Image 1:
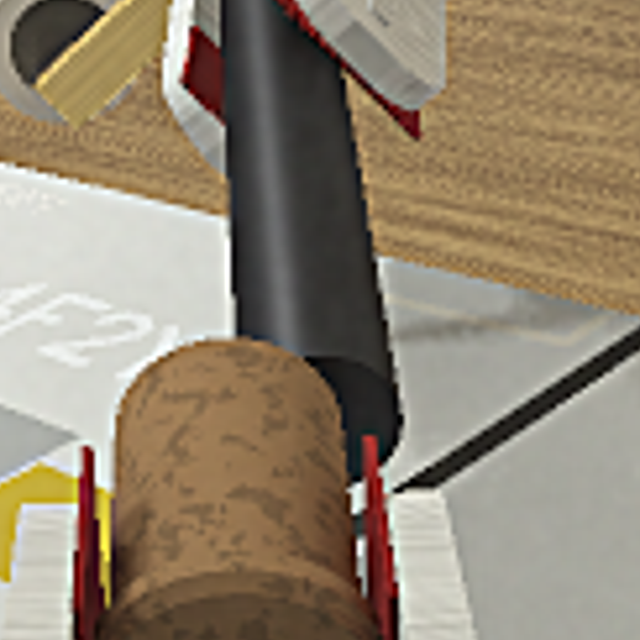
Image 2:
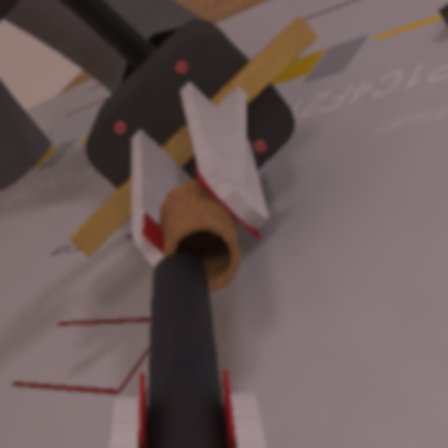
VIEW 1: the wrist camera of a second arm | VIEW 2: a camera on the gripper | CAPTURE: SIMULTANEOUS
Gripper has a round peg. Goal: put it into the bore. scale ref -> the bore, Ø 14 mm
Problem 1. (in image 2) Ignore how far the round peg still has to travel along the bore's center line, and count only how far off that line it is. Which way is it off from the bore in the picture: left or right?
Left
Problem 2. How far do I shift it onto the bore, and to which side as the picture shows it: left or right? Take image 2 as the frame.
5.9 mm to the right
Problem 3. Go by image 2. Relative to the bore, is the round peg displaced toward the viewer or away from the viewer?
Away from the viewer
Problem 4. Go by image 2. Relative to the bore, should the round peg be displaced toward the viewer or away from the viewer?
Toward the viewer
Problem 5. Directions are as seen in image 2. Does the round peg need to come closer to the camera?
Yes.
